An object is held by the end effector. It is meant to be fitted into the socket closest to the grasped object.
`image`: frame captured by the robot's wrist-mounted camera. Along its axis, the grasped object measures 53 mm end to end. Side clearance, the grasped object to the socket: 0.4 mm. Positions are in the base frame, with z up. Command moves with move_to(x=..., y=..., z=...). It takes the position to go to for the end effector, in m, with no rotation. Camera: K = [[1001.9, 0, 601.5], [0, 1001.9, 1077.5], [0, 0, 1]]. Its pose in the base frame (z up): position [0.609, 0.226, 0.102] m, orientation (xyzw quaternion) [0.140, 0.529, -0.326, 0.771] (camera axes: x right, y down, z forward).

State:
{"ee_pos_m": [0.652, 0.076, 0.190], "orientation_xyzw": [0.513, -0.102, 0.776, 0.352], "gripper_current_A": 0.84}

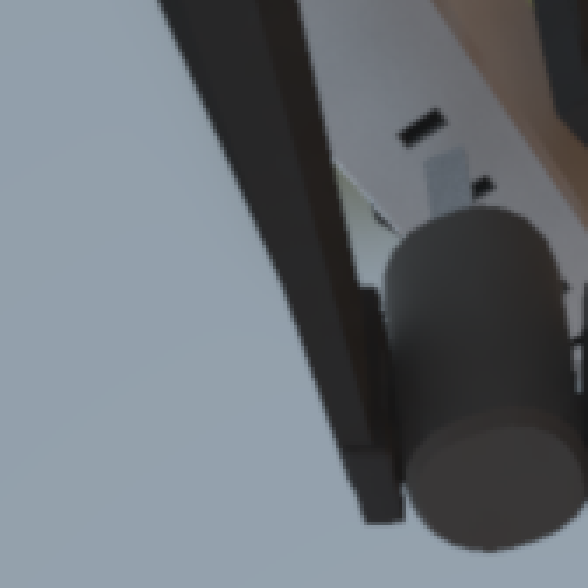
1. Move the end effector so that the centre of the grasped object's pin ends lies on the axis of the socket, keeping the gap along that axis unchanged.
move_to(x=0.652, y=0.076, z=0.192)
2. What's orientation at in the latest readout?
[0.513, -0.102, 0.776, 0.352]
